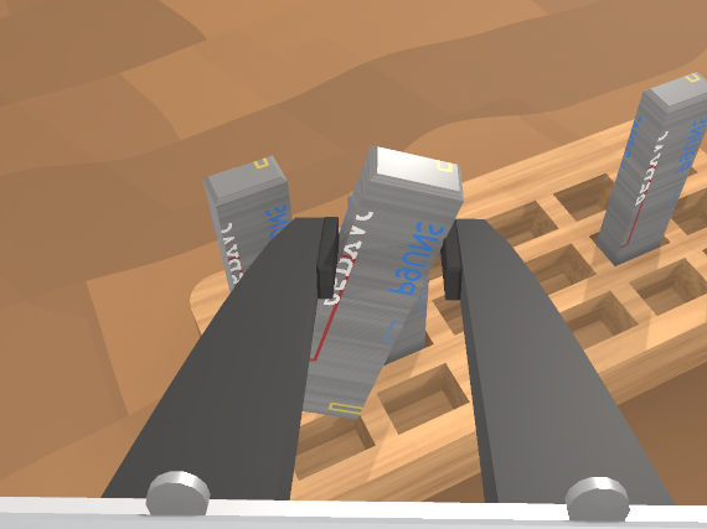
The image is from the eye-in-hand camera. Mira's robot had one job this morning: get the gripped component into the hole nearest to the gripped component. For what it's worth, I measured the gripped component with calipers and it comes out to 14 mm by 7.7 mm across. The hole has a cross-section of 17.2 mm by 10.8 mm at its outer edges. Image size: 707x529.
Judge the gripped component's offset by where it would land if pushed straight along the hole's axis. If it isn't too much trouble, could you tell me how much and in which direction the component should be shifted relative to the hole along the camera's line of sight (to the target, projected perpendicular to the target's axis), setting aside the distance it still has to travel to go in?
1.0 mm toward the camera
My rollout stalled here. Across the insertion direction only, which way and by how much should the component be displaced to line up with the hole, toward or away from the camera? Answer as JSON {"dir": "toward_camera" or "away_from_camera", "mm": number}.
{"dir": "toward_camera", "mm": 1.0}
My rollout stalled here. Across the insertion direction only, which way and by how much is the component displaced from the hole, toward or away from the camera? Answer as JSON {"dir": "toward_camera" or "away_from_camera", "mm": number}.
{"dir": "away_from_camera", "mm": 1.0}
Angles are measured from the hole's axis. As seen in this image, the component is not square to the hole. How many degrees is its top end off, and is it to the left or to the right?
17 degrees, to the right
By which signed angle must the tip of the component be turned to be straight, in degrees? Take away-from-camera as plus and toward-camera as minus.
+2°
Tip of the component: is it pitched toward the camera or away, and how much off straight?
Toward, 2°
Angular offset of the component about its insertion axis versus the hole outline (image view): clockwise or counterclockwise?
clockwise
